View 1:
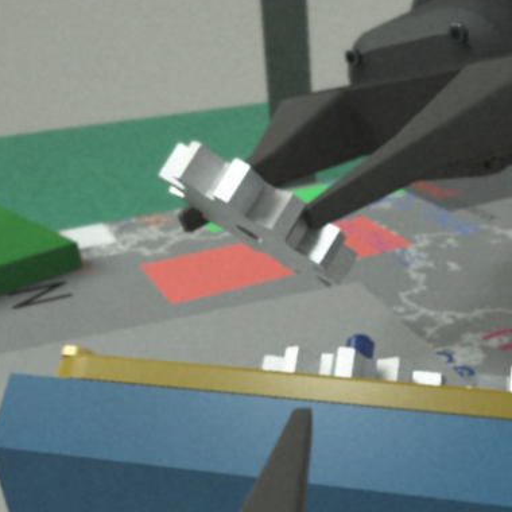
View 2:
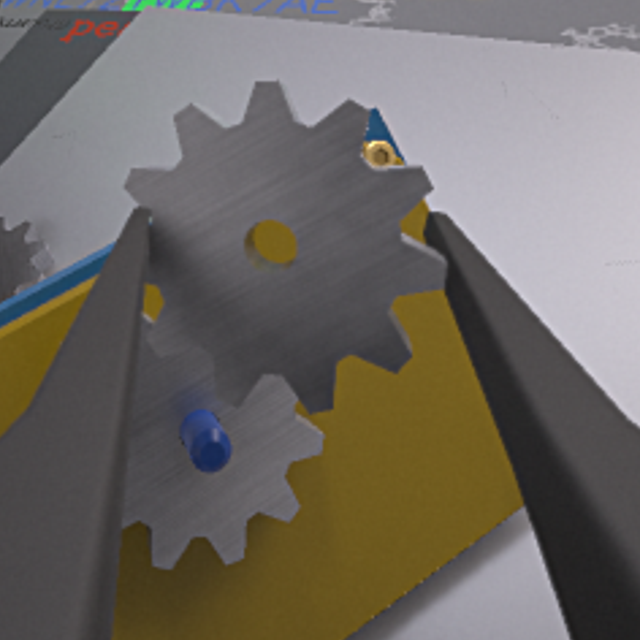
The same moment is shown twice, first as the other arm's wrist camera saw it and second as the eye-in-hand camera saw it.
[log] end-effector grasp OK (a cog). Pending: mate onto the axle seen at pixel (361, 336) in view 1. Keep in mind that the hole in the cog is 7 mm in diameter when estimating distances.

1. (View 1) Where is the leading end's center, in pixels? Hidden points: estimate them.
(250, 234)
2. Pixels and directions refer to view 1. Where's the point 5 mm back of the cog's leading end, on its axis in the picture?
(262, 214)
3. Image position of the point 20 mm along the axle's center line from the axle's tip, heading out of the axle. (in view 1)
(372, 257)
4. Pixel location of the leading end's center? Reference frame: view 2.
(278, 238)
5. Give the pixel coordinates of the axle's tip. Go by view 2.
(212, 454)
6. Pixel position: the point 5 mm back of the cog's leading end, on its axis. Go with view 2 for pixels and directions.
(273, 243)
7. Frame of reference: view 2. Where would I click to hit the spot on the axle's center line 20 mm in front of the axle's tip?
(246, 517)
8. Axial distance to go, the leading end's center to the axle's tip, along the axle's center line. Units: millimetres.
11.9 mm
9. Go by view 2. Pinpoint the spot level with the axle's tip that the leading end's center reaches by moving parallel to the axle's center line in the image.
(255, 233)
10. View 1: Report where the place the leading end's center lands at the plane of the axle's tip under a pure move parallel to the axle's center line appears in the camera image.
(239, 286)
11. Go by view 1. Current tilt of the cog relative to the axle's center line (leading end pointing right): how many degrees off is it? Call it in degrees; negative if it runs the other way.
-21
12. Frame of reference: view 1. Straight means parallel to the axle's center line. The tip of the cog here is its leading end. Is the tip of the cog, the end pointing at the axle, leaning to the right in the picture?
No
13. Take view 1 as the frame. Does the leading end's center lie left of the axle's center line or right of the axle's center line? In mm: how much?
Left, 27.7 mm
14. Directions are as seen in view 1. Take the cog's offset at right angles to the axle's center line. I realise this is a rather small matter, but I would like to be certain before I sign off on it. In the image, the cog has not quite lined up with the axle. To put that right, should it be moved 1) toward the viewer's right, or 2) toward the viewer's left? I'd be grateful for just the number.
1
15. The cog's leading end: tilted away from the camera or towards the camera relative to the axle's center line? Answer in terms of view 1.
Away
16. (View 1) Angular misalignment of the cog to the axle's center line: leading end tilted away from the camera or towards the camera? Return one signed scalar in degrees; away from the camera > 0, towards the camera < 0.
14
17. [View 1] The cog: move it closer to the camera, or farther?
Farther
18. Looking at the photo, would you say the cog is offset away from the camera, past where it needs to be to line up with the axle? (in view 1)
No
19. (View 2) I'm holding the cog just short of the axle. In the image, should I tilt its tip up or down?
Down
